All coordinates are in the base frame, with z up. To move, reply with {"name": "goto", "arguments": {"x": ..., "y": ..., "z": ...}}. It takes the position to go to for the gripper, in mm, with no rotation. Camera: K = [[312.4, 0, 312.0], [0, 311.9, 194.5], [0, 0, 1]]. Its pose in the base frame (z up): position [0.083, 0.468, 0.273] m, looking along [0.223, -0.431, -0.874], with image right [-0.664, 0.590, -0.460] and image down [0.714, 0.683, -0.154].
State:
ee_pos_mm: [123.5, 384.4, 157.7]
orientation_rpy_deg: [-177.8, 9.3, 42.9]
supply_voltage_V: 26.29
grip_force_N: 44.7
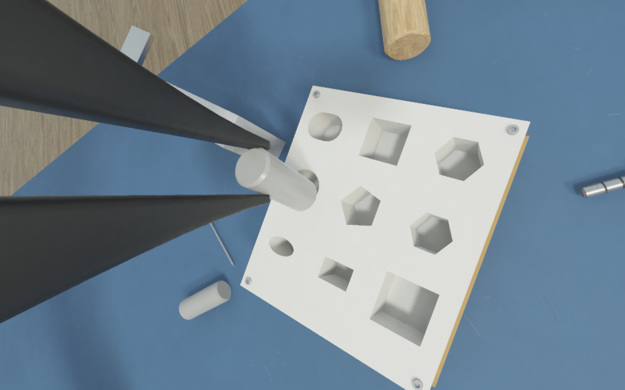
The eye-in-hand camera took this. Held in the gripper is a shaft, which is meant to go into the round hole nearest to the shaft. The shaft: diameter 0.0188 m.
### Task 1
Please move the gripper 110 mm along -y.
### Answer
{"name": "goto", "arguments": {"x": 123.5, "y": 274.4, "z": 157.7}}

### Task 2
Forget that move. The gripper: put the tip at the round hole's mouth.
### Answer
{"name": "goto", "arguments": {"x": 124.2, "y": 371.7, "z": 141.7}}
